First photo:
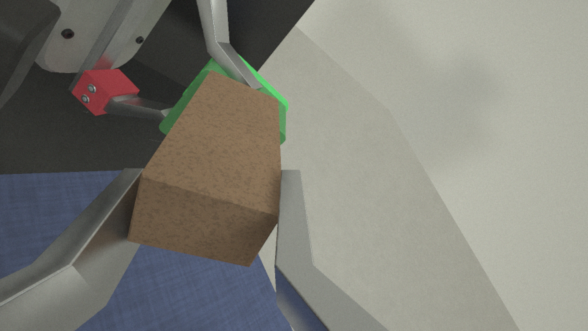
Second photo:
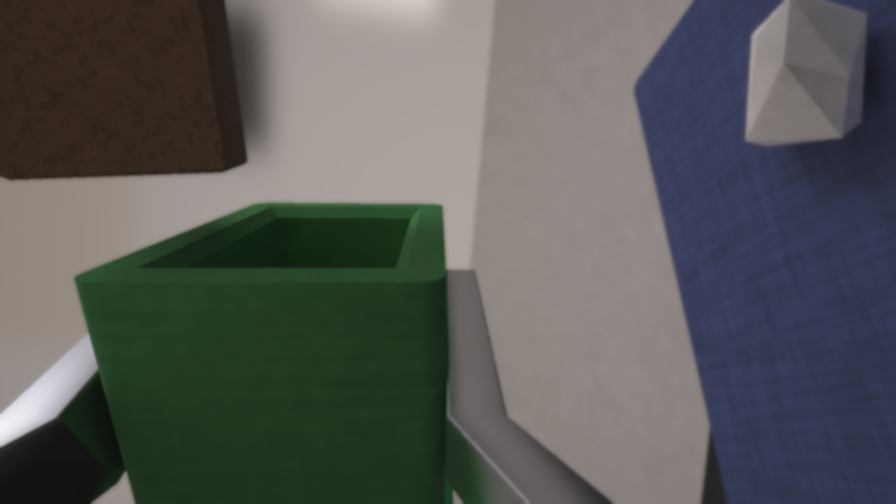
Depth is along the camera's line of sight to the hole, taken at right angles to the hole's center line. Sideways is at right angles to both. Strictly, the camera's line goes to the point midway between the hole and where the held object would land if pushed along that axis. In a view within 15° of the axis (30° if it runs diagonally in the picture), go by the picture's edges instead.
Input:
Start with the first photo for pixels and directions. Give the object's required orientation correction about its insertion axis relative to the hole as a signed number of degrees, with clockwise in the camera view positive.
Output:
19.1°

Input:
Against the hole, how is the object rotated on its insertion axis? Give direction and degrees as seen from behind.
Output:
Anticlockwise 19.1°

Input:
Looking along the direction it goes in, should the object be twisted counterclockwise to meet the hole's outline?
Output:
No.

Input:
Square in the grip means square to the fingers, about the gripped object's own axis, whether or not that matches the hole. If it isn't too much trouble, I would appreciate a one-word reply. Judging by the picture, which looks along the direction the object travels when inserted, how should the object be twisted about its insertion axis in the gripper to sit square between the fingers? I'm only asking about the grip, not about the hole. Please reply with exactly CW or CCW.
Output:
CCW

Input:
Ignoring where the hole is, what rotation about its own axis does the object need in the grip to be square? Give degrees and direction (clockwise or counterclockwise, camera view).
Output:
25.6° counterclockwise

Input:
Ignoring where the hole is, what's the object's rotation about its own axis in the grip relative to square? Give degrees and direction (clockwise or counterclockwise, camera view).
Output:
25.6° clockwise

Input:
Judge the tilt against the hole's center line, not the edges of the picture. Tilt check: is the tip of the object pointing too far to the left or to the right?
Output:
left

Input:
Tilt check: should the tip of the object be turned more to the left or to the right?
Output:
right

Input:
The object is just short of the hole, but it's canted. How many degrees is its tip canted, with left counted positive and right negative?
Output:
+2.3°

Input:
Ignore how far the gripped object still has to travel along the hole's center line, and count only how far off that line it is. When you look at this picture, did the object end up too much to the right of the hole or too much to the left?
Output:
right

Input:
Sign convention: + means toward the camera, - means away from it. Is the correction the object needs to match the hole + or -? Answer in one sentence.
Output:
The correction is -.

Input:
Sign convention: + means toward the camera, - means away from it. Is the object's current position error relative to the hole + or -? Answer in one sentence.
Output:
The error is +.

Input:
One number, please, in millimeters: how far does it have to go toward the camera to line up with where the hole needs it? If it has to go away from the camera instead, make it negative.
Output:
-21.5 mm
